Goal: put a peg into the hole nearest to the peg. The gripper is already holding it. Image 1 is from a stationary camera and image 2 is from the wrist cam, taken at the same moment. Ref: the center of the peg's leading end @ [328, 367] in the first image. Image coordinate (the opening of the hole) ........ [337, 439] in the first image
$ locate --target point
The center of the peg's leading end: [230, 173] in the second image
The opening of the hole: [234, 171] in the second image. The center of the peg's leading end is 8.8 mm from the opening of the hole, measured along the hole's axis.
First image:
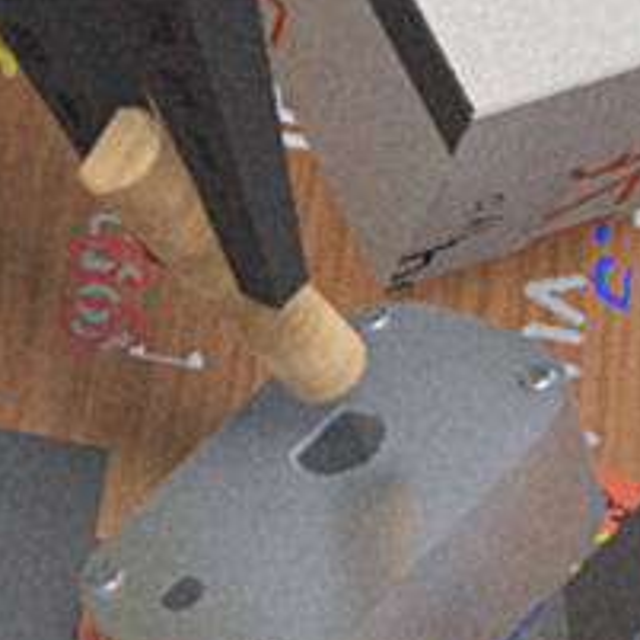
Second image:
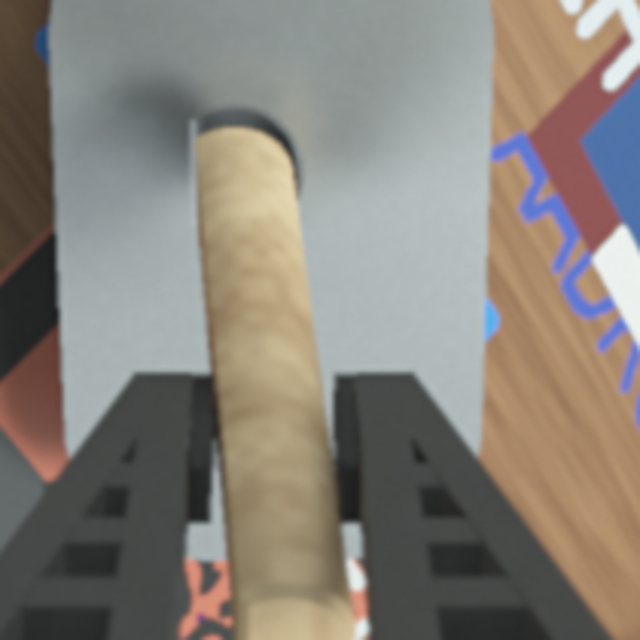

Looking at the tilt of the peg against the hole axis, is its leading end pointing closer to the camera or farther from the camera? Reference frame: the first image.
farther
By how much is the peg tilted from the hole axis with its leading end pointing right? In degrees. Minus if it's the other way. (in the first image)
14
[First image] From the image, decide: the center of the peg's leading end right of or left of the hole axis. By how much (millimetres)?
right, 1.9 mm
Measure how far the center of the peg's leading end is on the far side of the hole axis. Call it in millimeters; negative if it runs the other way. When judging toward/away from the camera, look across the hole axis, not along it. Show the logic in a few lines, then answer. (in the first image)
The first image: leading end at [328, 367], hole at [337, 439]
The second image: leading end at [230, 173], hole at [234, 171]
Let g be the gap along the axis, d the offset away from the first image's camera, and s the offset to the right in the first image
s ≈ 1.9 mm
In the first image it looks 7.7 mm out along the axis: 0.76 g + 0.65 d = 7.7
In the second image it looks -0.3 mm across the axis (right is positive): -0.86 d + 0.51 s = -0.3
Solving: g = 8.9 mm, d = 1.5 mm
Answer: 1.5
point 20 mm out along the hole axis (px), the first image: [284, 305]
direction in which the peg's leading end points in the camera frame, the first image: [0.56, 0.45, 0.69]
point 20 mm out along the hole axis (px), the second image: [230, 250]
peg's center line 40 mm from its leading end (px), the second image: [271, 551]
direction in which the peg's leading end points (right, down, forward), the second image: [-0.08, -0.67, 0.74]
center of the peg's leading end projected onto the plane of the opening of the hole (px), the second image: [232, 141]
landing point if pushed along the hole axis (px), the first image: [350, 424]
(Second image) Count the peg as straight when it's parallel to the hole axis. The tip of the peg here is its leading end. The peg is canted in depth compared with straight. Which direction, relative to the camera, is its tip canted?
Toward the camera
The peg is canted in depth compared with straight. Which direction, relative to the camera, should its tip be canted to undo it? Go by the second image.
Away from the camera
